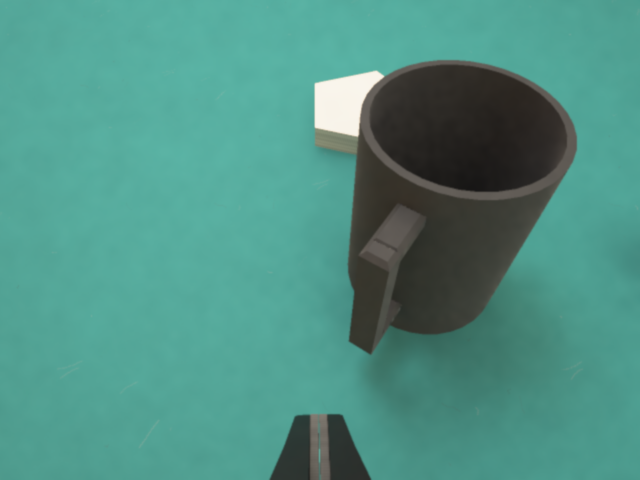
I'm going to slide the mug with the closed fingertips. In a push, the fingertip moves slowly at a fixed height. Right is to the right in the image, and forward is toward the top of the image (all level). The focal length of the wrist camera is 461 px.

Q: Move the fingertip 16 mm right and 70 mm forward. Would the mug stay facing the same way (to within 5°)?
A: No

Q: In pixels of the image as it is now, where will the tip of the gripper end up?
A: (360, 231)

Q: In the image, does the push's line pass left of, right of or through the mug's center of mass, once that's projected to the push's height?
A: Left of it
